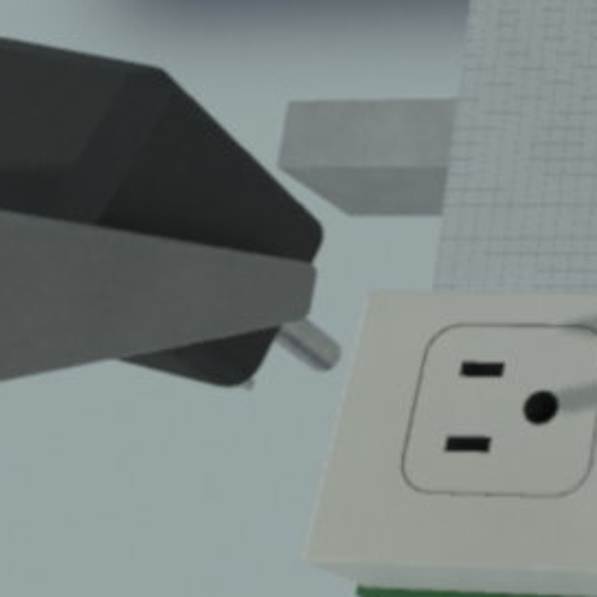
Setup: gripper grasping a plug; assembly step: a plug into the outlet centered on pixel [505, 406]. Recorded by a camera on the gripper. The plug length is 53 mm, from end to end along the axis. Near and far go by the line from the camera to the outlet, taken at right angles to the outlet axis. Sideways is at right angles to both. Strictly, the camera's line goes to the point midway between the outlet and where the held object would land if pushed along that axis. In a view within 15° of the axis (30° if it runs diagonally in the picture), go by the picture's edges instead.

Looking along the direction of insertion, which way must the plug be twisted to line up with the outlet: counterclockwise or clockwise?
counterclockwise

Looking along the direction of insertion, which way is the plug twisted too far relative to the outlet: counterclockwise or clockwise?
clockwise

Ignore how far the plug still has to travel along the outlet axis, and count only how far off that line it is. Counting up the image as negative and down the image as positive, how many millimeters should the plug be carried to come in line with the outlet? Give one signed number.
-13.5 mm

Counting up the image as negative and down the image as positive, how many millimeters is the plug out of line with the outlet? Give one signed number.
+13.5 mm

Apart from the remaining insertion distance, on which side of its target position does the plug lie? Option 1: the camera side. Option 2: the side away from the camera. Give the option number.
2
